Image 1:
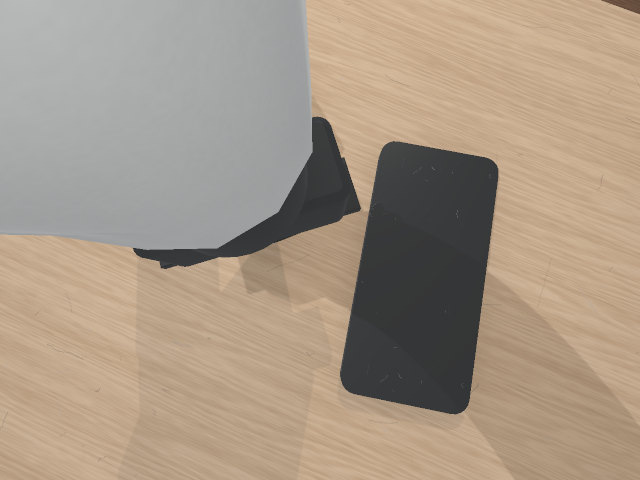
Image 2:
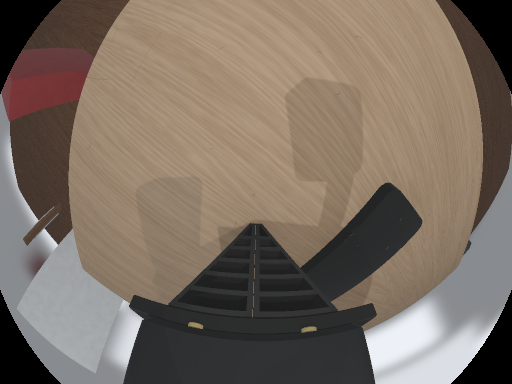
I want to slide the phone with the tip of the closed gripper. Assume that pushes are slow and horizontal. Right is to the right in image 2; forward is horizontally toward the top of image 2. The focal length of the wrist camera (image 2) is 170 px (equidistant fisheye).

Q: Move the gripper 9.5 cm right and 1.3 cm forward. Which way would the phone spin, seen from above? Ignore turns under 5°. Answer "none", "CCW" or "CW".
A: CW

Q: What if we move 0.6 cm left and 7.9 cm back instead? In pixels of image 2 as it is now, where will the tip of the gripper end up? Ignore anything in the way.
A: (248, 292)

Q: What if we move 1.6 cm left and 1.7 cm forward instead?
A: (224, 204)
